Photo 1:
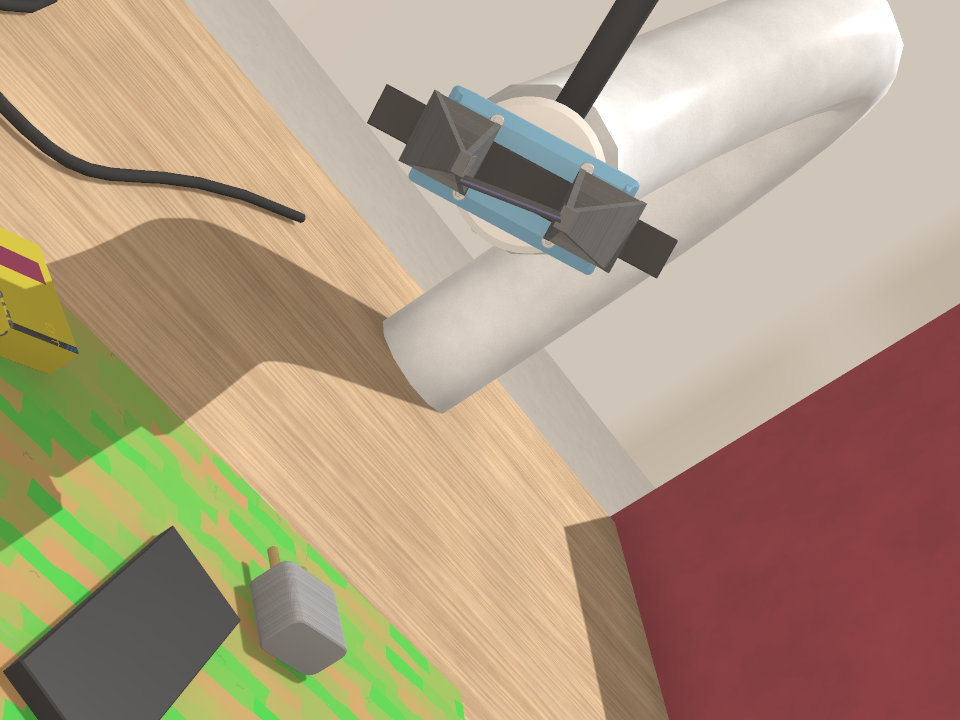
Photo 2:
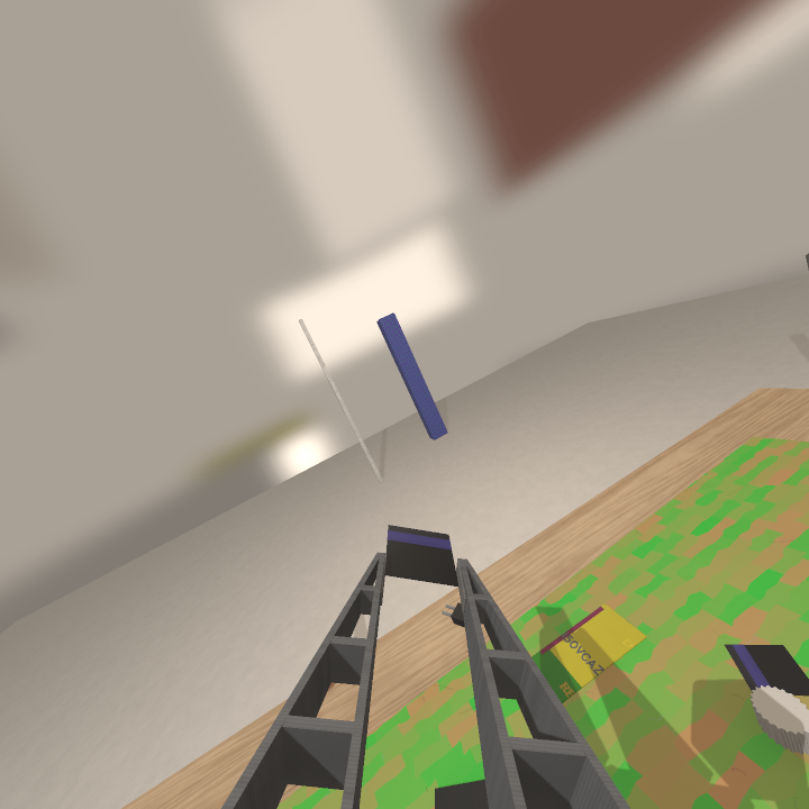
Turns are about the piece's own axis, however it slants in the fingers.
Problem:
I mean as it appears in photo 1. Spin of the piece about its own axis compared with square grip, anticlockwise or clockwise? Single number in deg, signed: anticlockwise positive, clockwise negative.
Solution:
7
